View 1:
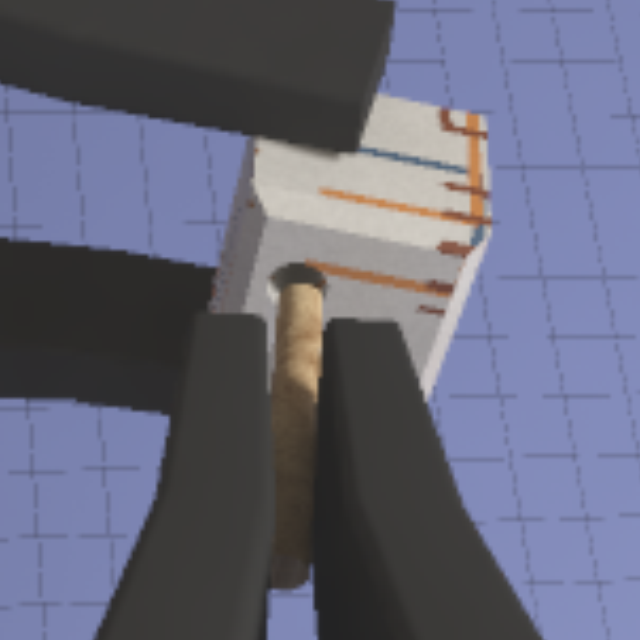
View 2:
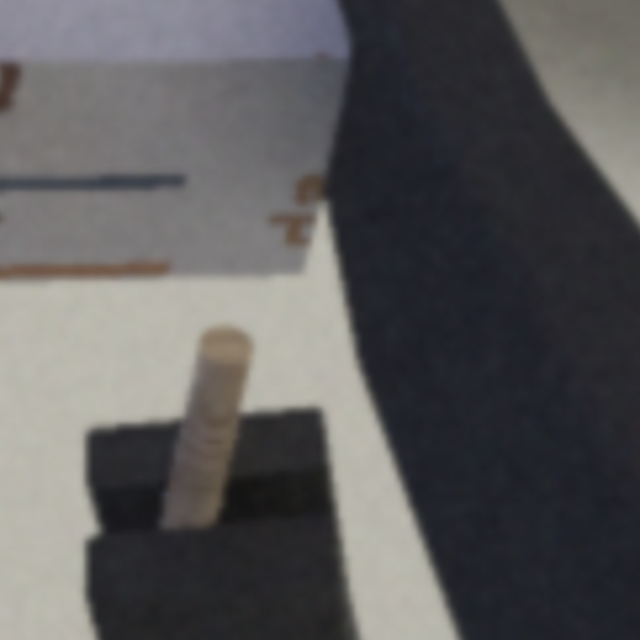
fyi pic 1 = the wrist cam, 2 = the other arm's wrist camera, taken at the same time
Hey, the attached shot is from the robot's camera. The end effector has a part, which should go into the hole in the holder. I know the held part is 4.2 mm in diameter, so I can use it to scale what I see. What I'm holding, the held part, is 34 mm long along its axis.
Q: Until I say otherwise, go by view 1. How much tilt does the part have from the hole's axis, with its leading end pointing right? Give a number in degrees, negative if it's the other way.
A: 0.0

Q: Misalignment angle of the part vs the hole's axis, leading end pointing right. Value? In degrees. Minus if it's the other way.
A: 0.0

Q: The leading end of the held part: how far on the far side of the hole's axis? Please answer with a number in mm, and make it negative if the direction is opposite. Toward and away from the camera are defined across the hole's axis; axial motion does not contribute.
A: -7.2

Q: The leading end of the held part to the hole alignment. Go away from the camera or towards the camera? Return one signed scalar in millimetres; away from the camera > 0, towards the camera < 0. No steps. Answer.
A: 7.2
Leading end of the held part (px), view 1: (300, 301)
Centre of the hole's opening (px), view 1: (297, 287)
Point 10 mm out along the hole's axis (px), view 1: (293, 353)
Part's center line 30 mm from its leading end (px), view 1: (285, 539)
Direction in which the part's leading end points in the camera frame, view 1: [0.07, -0.76, 0.64]
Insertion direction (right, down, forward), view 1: [0.07, -0.76, 0.64]
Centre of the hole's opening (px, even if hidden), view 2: (149, 232)
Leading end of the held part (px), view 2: (226, 345)
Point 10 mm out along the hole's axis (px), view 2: (132, 329)
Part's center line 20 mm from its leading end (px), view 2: (189, 513)
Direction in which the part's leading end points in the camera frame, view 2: [0.09, -0.72, -0.69]
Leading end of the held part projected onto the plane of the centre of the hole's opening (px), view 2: (250, 239)
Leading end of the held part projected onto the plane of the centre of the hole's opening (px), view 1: (304, 227)
